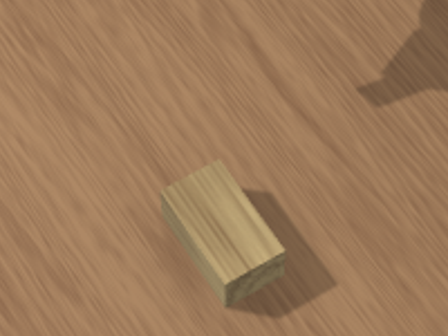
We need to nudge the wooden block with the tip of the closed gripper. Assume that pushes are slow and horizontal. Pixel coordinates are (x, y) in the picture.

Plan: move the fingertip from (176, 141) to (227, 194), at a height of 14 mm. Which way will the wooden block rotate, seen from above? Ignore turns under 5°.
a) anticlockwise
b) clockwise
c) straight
b
